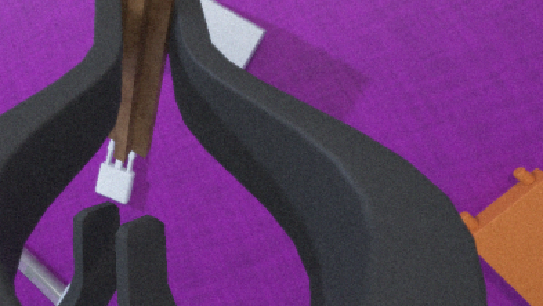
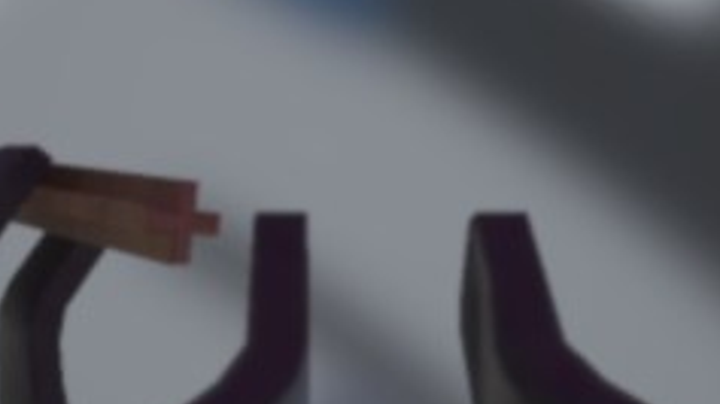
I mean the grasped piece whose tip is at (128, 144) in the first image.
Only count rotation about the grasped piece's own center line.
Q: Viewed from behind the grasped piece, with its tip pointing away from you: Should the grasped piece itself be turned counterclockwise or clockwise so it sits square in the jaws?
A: counterclockwise

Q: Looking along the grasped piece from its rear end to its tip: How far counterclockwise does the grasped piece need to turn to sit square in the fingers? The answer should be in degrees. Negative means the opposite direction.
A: 31

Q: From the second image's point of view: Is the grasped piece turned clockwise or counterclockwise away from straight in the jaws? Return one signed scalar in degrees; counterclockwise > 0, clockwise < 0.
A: 31
